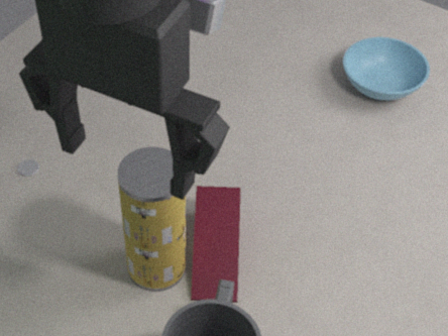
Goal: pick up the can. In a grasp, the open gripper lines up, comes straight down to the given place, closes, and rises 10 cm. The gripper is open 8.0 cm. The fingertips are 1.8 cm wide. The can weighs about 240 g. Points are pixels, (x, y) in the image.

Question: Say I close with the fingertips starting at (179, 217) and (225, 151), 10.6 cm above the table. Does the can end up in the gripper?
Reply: No.
